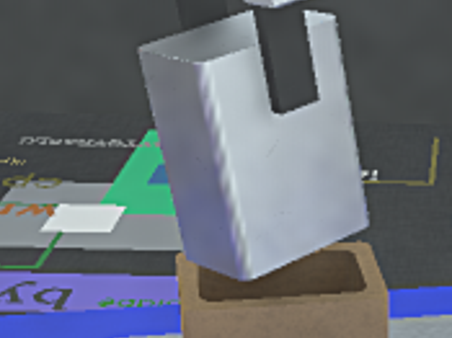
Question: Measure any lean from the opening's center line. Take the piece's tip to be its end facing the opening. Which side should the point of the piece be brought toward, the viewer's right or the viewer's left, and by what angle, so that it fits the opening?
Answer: The viewer's left, 8.1°

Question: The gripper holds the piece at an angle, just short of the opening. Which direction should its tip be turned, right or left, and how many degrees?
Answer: Left, 8.1 degrees

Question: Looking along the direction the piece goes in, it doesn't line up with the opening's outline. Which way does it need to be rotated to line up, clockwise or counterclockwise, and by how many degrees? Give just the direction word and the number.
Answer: clockwise 32.0

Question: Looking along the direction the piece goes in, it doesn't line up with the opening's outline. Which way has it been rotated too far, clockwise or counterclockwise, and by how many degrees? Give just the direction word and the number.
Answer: counterclockwise 32.0
